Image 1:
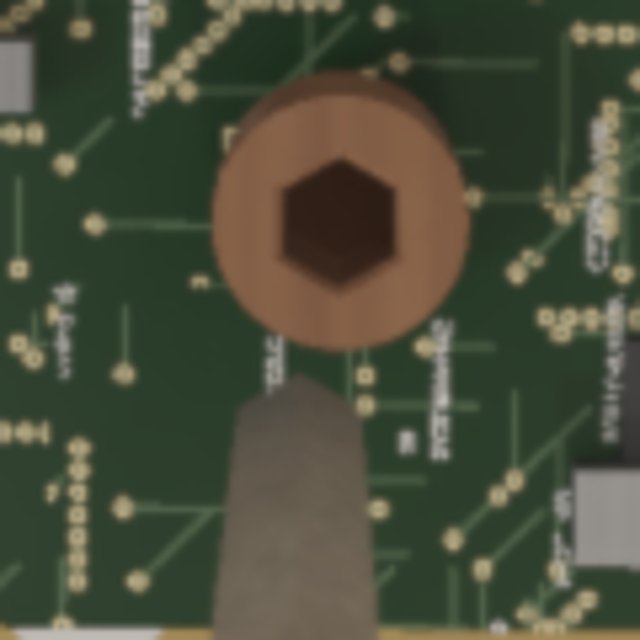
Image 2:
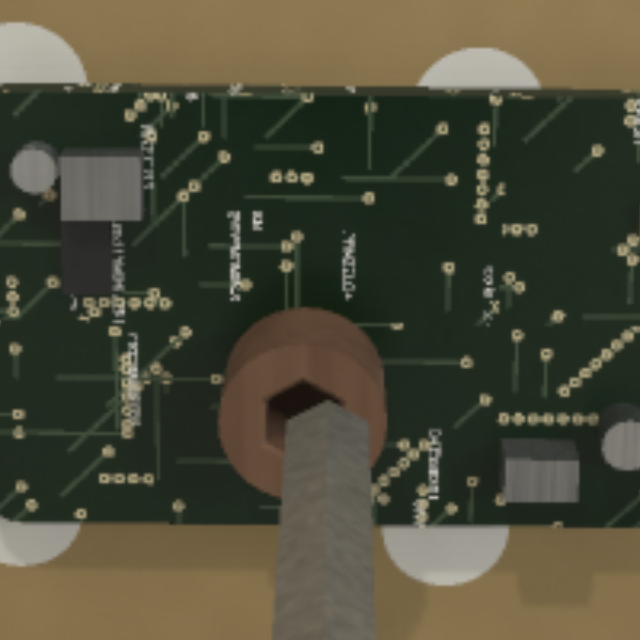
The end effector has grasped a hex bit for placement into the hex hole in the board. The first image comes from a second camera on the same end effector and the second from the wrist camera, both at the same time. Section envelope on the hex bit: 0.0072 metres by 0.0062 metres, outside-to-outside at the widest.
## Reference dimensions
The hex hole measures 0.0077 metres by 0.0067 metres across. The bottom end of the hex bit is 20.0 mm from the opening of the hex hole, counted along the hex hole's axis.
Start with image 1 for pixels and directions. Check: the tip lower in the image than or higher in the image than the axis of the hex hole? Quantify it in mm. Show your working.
Tip at (298, 441), hex hole at (340, 222)
Gap along the axis ≈ 20.0 mm
Pushed straight in, it lands at (300, 345)
Its miss has a component of 122.3 px down in the image
Scale that way ≈ 17.04 px/mm
Offset = 122.3 / 17.04 = 7.2 mm
So: Lower, 7.2 mm
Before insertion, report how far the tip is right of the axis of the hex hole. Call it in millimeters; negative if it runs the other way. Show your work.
Tip at (298, 441), hex hole at (340, 222)
Gap along the axis ≈ 20.0 mm
Pushed straight in, it lands at (300, 345)
Its miss has a component of 39.9 px left
Scale that way ≈ 17.22 px/mm
Offset = 39.9 / 17.22 = 2.3 mm
So: -2.3
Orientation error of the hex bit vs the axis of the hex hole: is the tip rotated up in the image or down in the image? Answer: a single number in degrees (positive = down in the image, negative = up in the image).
2
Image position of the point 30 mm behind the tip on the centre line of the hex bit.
(295, 626)
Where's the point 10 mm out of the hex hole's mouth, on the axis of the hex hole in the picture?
(342, 259)
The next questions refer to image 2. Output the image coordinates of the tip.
(327, 440)
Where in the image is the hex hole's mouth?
(302, 423)
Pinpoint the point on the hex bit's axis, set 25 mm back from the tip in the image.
(324, 614)
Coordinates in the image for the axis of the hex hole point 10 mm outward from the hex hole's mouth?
(300, 471)
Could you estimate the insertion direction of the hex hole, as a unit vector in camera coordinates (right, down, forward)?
[-0.01, -0.29, 0.96]
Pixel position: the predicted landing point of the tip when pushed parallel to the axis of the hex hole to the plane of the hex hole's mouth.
(328, 347)
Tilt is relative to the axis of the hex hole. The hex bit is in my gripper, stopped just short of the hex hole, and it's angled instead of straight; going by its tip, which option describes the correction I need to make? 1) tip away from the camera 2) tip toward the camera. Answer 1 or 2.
1
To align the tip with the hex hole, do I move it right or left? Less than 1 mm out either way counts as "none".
Left
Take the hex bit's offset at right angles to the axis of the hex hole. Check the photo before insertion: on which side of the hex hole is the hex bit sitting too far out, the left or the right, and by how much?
The right, 2.1 mm
